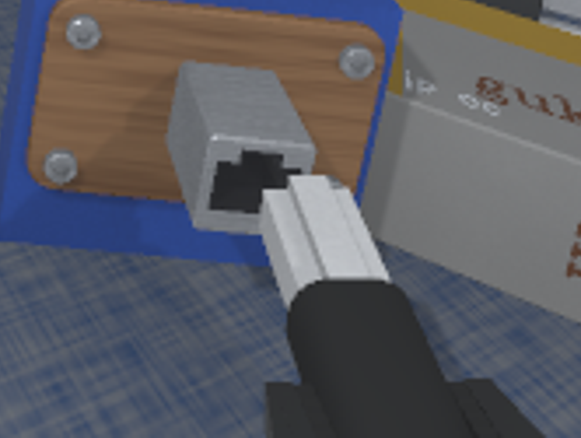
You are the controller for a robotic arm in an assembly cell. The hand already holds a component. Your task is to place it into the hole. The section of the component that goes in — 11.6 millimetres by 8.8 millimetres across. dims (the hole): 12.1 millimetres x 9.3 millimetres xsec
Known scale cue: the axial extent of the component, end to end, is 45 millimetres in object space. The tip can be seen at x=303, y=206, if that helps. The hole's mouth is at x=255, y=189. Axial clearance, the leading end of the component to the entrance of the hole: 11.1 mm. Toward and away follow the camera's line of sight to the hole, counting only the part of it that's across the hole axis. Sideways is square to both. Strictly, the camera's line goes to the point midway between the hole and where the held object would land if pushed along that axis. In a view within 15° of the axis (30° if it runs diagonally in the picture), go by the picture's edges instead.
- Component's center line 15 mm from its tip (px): x=345, y=314
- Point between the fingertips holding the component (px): x=377, y=405
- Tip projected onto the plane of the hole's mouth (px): x=274, y=148
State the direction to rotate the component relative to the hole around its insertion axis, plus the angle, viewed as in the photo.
clockwise, 8°
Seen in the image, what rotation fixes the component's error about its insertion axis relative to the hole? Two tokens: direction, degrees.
clockwise 8
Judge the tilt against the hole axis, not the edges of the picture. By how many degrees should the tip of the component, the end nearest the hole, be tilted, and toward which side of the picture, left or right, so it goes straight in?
4° to the left
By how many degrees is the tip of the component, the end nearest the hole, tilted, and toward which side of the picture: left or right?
4° to the right
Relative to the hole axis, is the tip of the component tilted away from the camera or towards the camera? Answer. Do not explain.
Towards
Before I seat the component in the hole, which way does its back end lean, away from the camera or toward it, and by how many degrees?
Away from the camera, by 5 degrees.
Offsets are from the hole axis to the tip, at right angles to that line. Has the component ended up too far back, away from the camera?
No
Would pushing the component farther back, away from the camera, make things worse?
No
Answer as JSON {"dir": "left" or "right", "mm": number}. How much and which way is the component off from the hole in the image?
{"dir": "right", "mm": 5.2}
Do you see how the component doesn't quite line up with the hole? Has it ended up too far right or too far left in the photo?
It's ended up too far right.
